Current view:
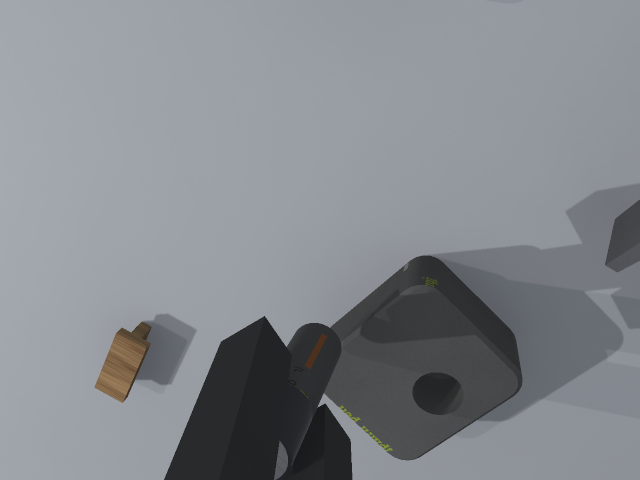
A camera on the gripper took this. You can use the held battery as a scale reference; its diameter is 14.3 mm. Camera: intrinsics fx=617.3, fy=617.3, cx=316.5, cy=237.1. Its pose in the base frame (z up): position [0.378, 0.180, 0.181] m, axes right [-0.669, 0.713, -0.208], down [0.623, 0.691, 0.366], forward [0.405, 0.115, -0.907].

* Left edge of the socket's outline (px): (412, 388)

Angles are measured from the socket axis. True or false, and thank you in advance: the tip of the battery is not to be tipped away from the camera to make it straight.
True

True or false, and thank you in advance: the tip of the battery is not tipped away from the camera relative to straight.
False
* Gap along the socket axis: 11 mm

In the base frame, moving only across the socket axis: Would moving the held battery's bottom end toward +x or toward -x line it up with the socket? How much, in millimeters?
-x, 10 mm
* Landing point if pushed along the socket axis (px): (325, 325)

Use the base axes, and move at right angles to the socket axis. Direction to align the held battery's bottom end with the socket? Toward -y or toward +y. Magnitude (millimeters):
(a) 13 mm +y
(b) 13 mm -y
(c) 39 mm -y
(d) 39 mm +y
d
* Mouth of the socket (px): (437, 393)
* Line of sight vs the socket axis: 35 degrees

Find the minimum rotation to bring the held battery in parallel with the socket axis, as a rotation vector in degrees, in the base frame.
[-4, 1, 0]

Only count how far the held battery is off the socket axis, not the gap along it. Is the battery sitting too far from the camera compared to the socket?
No

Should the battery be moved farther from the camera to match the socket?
Yes

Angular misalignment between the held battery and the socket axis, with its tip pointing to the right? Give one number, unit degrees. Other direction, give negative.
3
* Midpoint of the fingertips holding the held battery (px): (287, 391)

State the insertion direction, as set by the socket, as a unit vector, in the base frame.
[0.00, 0.00, -1.00]

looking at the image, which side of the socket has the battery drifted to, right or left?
left
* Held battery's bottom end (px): (317, 345)
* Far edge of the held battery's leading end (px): (313, 366)

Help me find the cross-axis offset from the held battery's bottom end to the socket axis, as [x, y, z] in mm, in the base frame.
[-9.6, 38.5, 0.0]
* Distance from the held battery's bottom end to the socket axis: 40 mm
